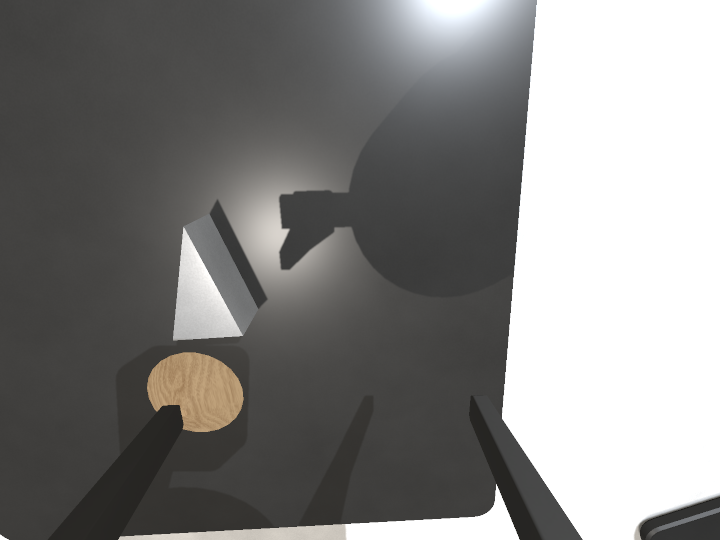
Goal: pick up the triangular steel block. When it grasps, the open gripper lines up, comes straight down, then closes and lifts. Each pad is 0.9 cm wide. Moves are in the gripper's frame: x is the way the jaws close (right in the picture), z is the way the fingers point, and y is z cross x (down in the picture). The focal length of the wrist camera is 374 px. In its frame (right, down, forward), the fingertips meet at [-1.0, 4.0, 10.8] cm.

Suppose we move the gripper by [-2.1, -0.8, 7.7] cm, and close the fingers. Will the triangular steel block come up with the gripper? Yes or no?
No

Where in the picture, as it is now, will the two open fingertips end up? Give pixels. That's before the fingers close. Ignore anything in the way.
[205, 290] and [379, 284]
